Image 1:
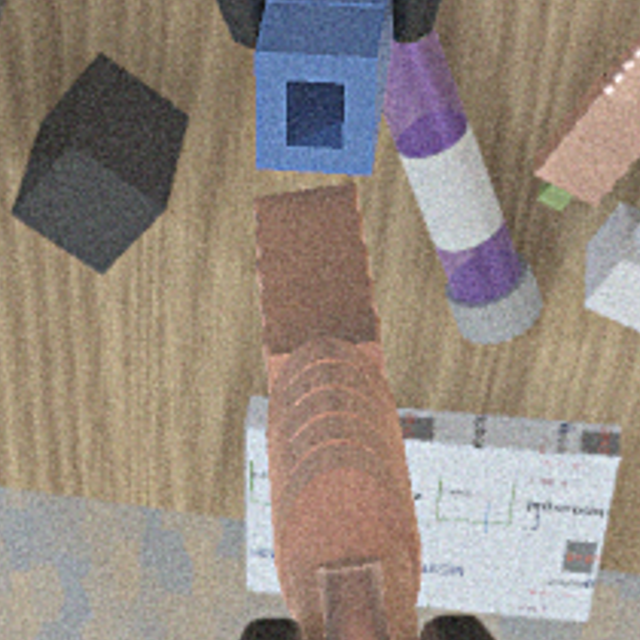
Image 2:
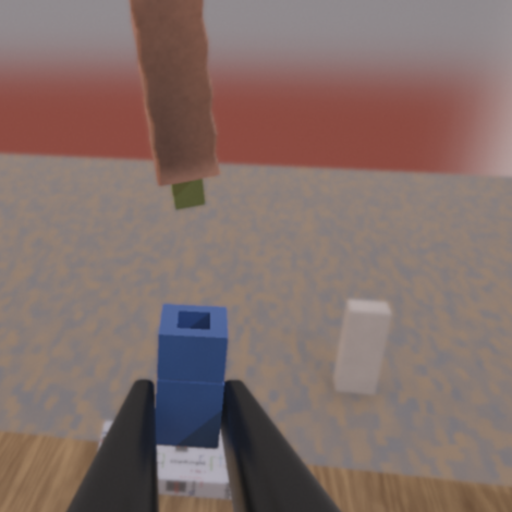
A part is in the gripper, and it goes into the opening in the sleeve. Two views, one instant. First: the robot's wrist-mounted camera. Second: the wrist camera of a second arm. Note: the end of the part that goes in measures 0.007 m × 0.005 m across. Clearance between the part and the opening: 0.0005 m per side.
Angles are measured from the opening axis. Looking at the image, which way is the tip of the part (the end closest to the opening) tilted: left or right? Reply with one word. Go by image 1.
left
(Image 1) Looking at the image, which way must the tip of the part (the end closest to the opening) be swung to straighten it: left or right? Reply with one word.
right
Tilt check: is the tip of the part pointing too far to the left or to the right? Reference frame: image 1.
left
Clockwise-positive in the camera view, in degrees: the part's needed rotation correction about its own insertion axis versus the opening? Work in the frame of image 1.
7.5°
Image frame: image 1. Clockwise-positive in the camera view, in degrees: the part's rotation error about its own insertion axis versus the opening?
-7.5°
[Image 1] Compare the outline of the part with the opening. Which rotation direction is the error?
Counterclockwise
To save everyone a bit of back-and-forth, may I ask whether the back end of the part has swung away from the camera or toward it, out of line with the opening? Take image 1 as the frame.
Toward
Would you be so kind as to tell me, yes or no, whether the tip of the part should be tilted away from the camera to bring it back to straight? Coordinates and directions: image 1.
No
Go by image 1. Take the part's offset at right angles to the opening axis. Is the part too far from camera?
No
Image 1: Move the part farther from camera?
Yes
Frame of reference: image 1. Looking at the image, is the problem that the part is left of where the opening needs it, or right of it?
It's right of it.
